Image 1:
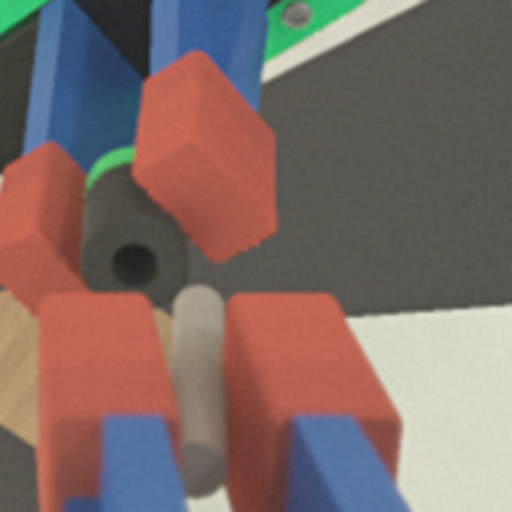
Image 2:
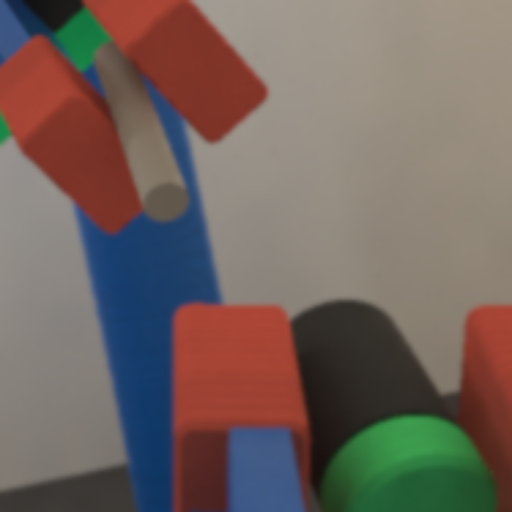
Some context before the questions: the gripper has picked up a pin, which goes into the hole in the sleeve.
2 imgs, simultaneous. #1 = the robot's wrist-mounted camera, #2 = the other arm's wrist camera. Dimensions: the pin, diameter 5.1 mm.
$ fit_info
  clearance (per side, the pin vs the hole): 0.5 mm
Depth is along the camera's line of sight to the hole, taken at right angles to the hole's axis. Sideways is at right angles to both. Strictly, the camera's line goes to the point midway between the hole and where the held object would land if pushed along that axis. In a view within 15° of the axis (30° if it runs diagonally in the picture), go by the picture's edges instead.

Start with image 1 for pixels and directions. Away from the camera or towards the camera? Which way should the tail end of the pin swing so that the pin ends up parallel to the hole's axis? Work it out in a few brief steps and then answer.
Tip at (198, 308)
30 mm back along its center line: (195, 448)
If it were straight, that would be at (216, 478)
The difference has a component of 29.7 px towards the camera
At about 10.2 px/mm, that's 29.7 / 10.2 = 2.9 mm
Its tail end leans asin(2.9 / 30) = 6° that way, so its tip points away from the camera
So: Away
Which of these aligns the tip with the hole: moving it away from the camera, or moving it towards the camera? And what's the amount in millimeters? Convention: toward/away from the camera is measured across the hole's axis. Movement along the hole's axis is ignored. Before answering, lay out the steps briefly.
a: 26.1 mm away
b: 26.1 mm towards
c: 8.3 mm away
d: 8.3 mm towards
Image 1: tip at (198, 308), hole at (134, 265)
Image 2: tip at (166, 202), hole at (332, 358)
Let g be the gap along the axis, d the offset away from image 1's camera, and s the offset to the right in image 1
s ≈ 7.0 mm
In image 1 it looks 4.5 mm out along the axis: 0.44 g + 0.9 d - 0.04 s = 4.5
In image 2 it looks 23.3 mm out along the axis: 0.63 g - 0.77 d - 0.1 s = 23.3
Solving: g = 27.9 mm, d = -8.3 mm
So: c
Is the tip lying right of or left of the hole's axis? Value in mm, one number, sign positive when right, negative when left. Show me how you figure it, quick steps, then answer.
Tip at (198, 308), hole at (134, 265)
Gap along the axis ≈ 27.9 mm
Pushed straight in, it lands at (187, 201)
Its miss has a component of 56.8 px right
Scale that way ≈ 8.16 px/mm
Offset = 56.8 / 8.16 = 7.0 mm
So: +7.0
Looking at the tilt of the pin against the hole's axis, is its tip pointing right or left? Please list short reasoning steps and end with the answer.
Tip at (198, 308)
30 mm back along its center line: (195, 448)
If it were straight, that would be at (216, 478)
The difference has a component of 19.7 px left
At about 12.18 px/mm, that's 19.7 / 12.18 = 1.6 mm
Its tail end leans asin(1.6 / 30) = 3° that way, so its tip points right
So: Right
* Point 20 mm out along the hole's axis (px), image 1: (135, 345)
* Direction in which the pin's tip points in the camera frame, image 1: [0.17, -0.28, 0.94]
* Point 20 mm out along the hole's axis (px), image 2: (276, 254)
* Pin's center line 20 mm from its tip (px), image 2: (132, 111)
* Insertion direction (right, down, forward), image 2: [0.18, 0.43, -0.88]
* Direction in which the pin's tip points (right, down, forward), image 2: [0.19, 0.53, -0.83]
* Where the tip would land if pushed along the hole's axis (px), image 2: (225, 342)
